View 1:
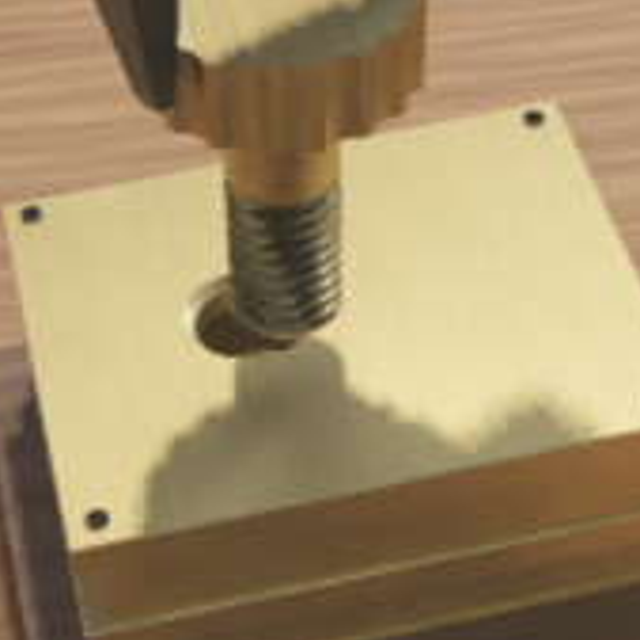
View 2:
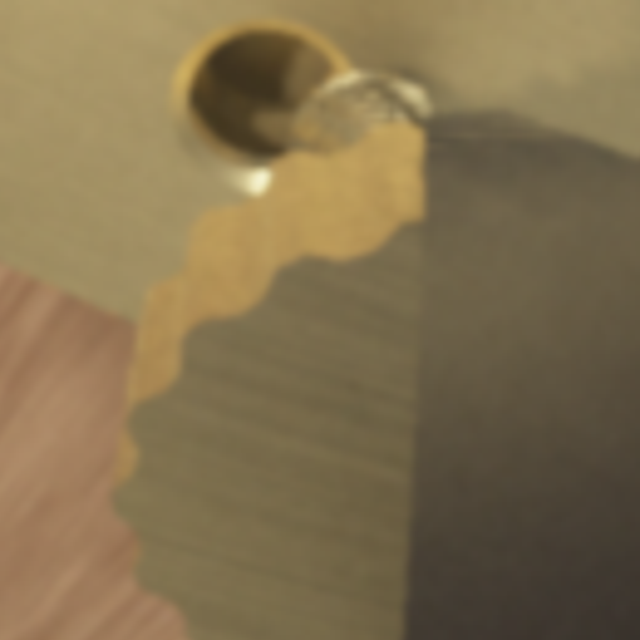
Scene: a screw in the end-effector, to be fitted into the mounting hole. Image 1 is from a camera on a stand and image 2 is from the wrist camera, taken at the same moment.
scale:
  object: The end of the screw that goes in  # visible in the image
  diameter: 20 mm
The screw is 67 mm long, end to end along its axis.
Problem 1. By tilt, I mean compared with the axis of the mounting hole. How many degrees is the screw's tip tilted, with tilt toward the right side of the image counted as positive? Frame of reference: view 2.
-3°
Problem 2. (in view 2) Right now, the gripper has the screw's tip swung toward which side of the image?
Left
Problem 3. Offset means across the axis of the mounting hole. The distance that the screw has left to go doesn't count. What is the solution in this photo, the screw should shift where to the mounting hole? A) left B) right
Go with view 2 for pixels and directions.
A
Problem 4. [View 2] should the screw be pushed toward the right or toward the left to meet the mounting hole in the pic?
toward the left
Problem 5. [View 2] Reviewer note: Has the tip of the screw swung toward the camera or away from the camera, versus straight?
The tip has swung 2° away from the camera.
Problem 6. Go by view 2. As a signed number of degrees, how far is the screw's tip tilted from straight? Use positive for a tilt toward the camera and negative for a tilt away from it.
-2°
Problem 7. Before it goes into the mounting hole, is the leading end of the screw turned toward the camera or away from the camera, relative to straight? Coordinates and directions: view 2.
away
